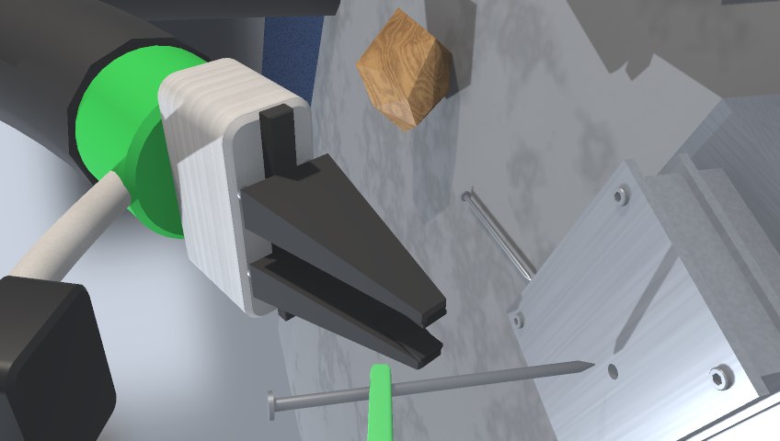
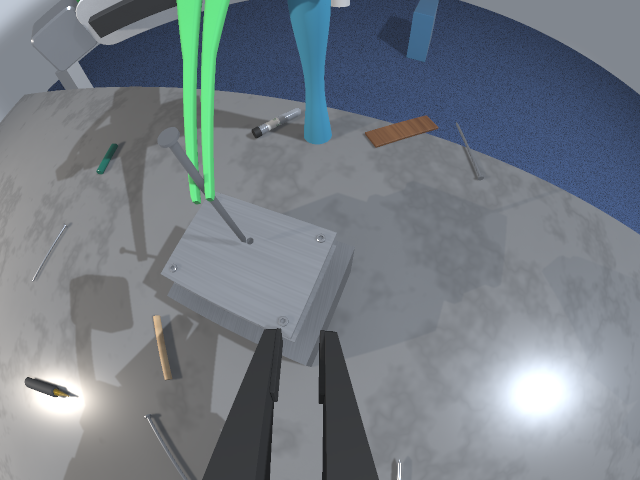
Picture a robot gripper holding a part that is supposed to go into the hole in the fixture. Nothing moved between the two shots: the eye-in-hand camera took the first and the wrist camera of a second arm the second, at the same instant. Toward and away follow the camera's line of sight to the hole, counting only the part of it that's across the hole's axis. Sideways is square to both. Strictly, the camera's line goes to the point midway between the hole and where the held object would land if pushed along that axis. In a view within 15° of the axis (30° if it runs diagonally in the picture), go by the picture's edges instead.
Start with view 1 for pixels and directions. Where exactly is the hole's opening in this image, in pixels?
(612, 371)
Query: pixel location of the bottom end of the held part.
(594, 364)
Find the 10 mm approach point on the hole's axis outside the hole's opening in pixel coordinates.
(575, 380)
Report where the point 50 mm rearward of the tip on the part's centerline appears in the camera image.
(379, 391)
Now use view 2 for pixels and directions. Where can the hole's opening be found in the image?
(250, 241)
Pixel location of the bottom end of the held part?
(245, 242)
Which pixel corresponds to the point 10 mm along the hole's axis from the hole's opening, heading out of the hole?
(244, 230)
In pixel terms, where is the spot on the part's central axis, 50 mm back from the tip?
(201, 184)
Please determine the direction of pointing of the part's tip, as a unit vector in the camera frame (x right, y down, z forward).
[0.04, 0.36, 0.93]
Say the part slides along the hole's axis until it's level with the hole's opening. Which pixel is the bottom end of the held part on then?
(247, 245)
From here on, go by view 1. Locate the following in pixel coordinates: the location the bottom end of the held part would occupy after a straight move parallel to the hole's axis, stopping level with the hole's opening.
(607, 361)
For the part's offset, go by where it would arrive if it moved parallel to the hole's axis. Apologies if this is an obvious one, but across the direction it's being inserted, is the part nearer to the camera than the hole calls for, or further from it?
further
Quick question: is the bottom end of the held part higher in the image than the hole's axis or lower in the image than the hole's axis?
higher
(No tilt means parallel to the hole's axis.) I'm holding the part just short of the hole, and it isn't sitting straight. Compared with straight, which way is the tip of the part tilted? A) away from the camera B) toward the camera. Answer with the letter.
B
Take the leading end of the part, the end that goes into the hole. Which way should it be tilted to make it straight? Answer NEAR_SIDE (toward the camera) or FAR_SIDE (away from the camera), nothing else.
FAR_SIDE
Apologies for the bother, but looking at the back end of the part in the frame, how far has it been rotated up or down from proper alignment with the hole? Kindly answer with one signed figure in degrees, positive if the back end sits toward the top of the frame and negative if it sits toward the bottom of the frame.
+4°
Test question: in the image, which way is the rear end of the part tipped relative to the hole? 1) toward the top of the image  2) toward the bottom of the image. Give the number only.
1
